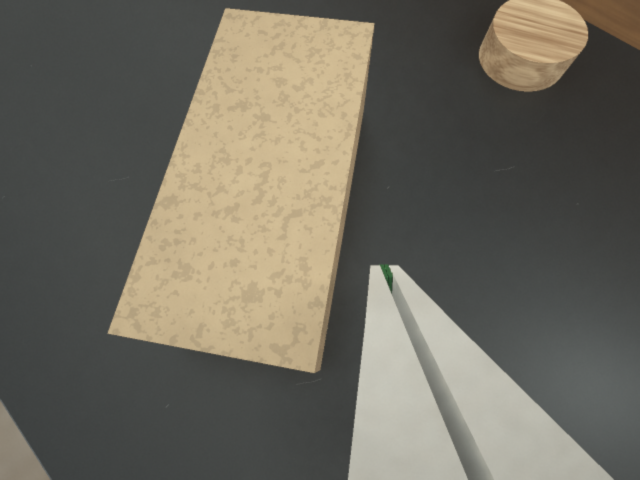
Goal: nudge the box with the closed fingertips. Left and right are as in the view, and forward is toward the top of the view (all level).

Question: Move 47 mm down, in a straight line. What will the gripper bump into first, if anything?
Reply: Nothing

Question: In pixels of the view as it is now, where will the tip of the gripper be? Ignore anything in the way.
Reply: [372, 292]

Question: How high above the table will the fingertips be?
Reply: 11 mm

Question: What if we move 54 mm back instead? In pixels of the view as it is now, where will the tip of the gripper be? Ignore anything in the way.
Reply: [390, 396]

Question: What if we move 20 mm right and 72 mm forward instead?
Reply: [411, 146]

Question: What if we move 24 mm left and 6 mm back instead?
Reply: [333, 286]

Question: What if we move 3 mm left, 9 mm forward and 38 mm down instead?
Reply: [369, 274]

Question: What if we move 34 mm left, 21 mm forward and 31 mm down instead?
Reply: [316, 251]

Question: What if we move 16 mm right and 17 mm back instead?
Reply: [419, 309]
